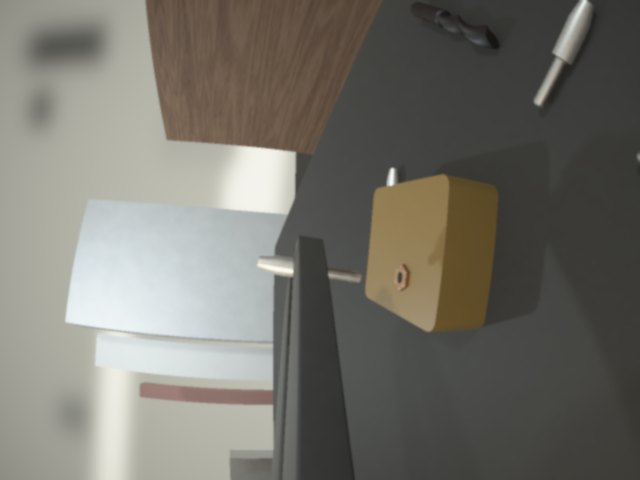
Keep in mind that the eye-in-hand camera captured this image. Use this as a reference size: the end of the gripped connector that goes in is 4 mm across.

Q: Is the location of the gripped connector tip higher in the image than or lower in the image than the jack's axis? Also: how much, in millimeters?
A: 0.6 mm lower
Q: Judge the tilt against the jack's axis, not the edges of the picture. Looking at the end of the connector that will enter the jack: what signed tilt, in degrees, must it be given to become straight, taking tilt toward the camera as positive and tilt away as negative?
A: -10°
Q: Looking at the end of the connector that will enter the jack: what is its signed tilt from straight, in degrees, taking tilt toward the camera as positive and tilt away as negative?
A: 10°
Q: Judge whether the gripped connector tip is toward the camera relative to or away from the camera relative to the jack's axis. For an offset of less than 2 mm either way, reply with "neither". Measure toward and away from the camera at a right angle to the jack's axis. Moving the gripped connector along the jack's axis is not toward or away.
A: neither
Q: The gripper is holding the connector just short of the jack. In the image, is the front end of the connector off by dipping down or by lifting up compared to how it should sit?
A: down
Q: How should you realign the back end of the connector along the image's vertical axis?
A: Tilt it down
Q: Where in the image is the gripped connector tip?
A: (361, 277)
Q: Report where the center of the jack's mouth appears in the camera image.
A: (400, 277)
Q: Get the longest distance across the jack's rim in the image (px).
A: 12
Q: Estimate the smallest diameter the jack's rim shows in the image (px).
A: 5
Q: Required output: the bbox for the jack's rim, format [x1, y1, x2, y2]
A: [397, 271, 402, 283]
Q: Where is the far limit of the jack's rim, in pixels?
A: (397, 277)
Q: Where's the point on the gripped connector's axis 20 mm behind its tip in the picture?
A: (309, 270)
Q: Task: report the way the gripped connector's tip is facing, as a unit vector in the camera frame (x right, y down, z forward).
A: [0.99, 0.15, 0.07]
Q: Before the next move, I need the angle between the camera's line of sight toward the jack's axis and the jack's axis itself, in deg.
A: 62
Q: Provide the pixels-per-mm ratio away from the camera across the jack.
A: 1.2
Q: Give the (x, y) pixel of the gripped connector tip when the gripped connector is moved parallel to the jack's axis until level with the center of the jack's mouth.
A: (399, 279)
